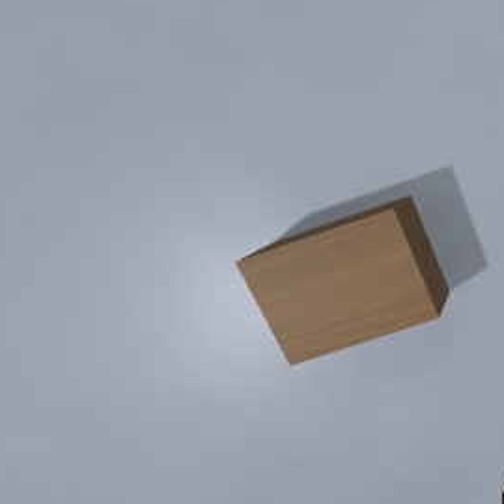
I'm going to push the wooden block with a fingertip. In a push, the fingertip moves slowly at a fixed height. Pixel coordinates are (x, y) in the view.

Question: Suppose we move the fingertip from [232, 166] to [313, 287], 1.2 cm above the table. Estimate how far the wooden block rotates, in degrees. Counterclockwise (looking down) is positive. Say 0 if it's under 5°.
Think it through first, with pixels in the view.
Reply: In the view, it goes mostly down.
The center of mass is at [352, 278].
The push's line passes left of the center of mass.
Pushing down, left of the center of mass, turns it counterclockwise.
Answer: 38
